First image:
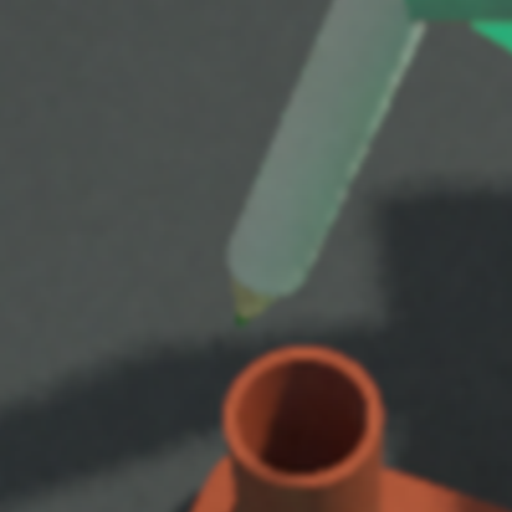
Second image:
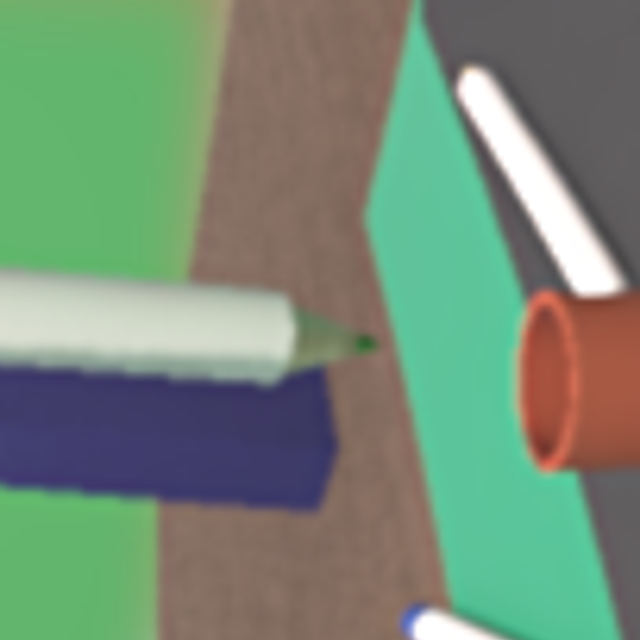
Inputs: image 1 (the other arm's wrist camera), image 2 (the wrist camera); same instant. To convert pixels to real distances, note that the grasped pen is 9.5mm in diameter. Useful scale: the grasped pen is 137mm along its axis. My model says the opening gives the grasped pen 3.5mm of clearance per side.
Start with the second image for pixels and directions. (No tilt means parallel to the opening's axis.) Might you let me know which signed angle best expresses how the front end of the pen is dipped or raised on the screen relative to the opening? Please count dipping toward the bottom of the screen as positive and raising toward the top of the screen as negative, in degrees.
+4°
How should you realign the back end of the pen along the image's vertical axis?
Tilt it down
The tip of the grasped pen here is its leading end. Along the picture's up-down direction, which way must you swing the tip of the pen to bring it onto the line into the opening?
Upward
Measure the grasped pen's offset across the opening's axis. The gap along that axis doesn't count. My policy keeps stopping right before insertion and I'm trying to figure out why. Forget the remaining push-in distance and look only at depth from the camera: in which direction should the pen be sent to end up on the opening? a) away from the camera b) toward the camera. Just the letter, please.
b
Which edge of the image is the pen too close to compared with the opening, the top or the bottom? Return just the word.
top
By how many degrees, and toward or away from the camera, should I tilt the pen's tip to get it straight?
18 degrees, toward the camera.
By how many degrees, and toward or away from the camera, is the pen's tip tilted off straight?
18 degrees, away from the camera.
